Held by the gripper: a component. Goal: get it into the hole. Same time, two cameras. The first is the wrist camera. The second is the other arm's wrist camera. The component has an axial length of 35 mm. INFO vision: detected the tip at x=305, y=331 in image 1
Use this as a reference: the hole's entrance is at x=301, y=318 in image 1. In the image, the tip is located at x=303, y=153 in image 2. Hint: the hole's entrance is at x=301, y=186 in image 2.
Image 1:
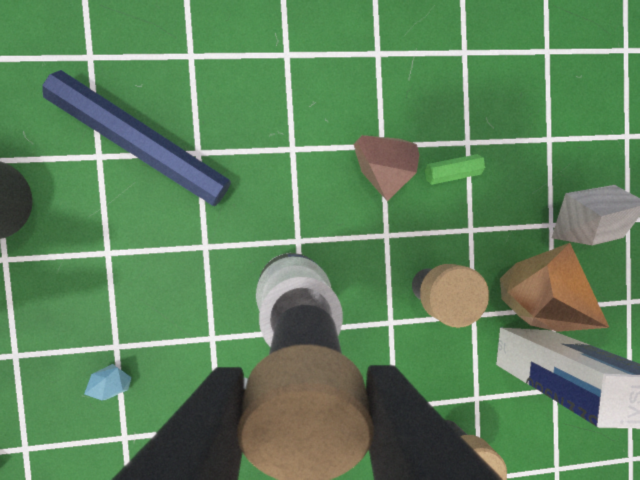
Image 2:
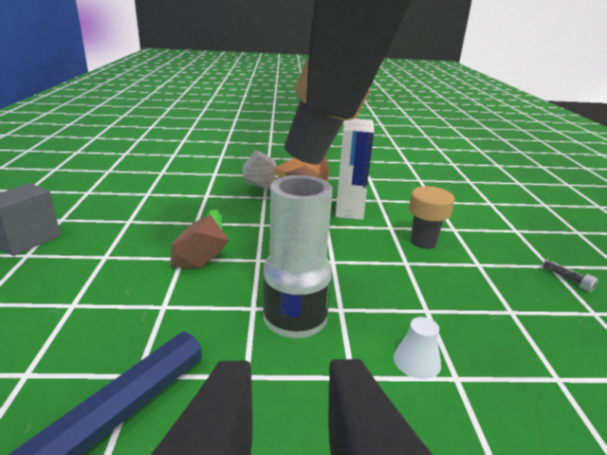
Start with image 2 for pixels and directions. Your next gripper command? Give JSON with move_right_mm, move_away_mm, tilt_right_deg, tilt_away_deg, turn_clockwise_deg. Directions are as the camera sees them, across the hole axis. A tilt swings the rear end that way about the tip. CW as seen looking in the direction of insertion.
{"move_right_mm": 0.0, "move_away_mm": 0.0, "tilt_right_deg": -20, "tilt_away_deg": 5, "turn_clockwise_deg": 0}
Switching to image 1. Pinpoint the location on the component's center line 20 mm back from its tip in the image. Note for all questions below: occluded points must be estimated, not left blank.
x=305, y=382
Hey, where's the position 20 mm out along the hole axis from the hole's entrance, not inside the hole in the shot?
x=306, y=336
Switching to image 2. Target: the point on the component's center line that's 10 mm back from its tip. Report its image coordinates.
x=312, y=132
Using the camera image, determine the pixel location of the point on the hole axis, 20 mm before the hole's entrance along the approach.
x=303, y=141
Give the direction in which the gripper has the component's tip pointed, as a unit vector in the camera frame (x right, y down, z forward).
[-0.38, 0.77, 0.51]
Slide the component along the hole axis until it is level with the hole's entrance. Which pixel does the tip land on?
x=301, y=186
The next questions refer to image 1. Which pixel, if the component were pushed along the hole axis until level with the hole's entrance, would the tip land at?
x=301, y=318
